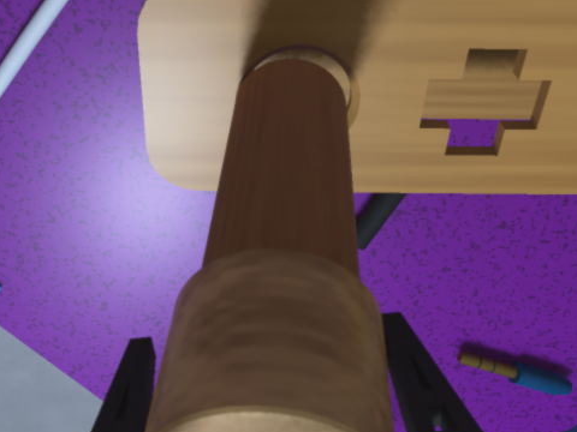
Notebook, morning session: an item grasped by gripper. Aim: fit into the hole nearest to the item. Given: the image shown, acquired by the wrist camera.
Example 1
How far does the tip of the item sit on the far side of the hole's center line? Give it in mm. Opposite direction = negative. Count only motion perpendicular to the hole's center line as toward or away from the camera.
-2.3
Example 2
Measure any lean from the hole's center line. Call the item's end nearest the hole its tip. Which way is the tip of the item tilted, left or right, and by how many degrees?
Right, 6 degrees
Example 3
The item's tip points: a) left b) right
b
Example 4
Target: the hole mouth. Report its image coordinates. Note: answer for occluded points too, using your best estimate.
(297, 102)
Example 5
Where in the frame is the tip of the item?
(290, 106)
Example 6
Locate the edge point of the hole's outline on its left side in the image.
(243, 111)
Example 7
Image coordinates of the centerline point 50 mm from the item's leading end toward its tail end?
(282, 233)
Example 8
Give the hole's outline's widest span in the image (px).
110 px
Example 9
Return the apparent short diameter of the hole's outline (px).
95 px
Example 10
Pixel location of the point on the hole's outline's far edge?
(304, 148)
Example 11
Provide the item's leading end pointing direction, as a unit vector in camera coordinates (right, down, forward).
[0.09, -0.57, 0.81]
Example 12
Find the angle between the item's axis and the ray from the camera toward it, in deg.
29°
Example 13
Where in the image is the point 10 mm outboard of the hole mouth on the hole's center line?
(300, 122)
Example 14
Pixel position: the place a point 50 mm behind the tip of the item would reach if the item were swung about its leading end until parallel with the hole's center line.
(307, 233)
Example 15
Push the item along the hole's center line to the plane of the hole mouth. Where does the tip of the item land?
(289, 96)
